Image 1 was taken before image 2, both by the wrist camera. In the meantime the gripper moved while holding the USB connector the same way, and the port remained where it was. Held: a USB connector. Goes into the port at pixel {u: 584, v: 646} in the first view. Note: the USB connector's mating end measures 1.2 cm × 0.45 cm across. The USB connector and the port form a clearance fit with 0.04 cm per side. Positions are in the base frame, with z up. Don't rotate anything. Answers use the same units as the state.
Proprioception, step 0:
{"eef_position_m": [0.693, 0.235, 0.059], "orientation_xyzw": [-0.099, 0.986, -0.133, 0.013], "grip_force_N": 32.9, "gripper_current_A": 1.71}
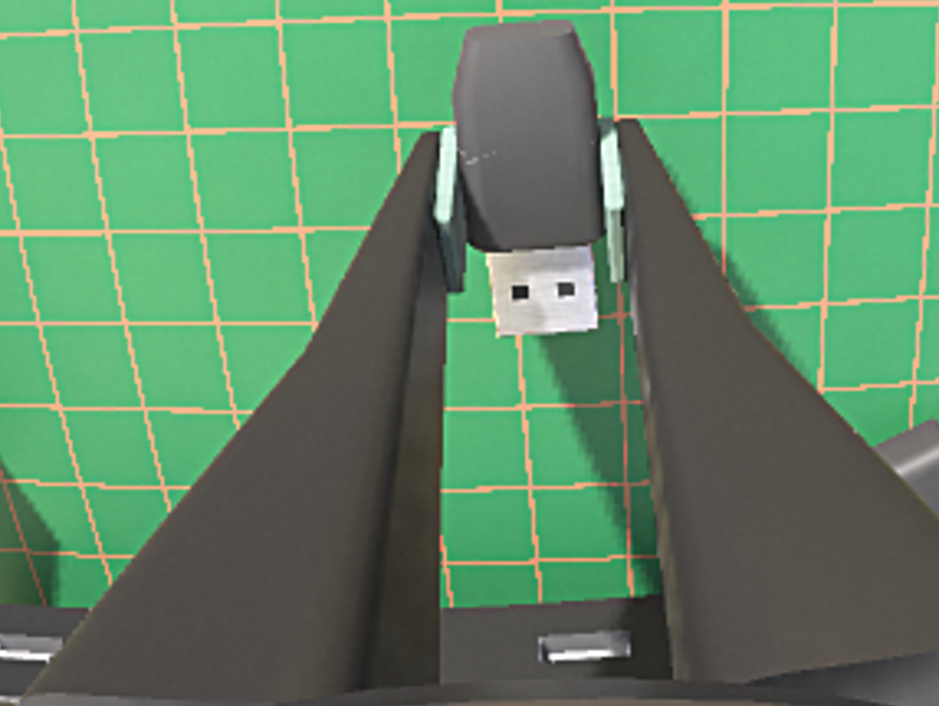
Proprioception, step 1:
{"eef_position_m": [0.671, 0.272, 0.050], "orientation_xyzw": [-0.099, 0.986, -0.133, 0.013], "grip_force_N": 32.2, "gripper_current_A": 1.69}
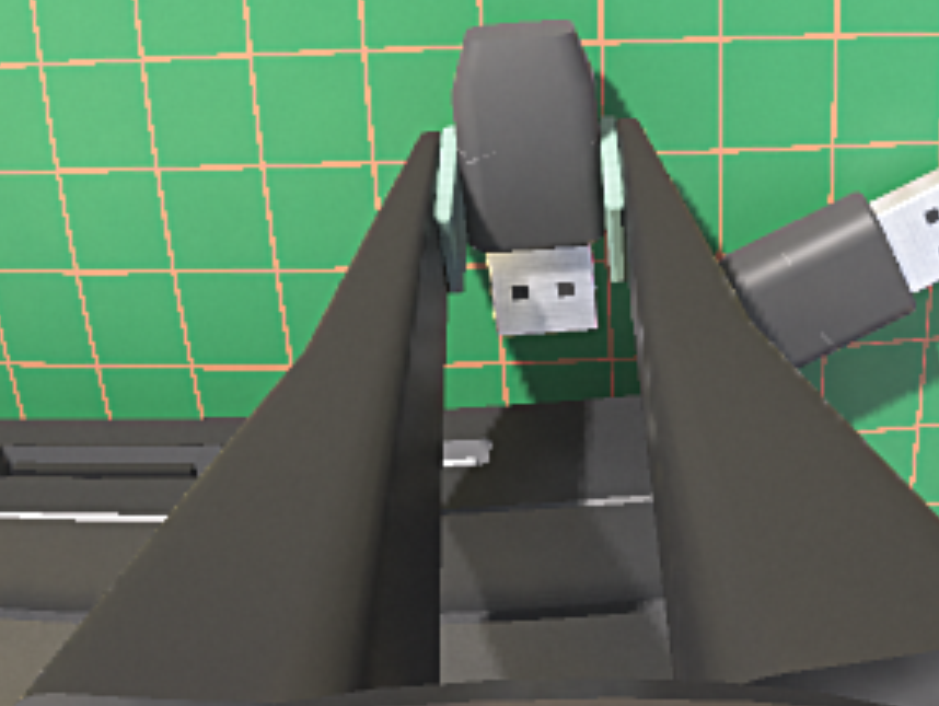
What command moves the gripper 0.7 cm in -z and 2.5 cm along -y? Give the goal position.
[0.671, 0.247, 0.043]
